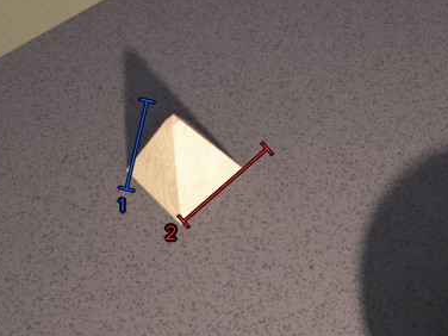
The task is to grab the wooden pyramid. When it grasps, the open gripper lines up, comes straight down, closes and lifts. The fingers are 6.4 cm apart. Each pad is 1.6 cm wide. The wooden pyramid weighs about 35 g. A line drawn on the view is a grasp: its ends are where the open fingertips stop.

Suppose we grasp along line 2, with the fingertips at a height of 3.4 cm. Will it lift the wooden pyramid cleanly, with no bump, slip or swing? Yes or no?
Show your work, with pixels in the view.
Open fingertips: (183, 221) and (267, 148)
Way in: clear.
Between the pads: nothing. They close 2.0 cm to the side of it.
Answer: No
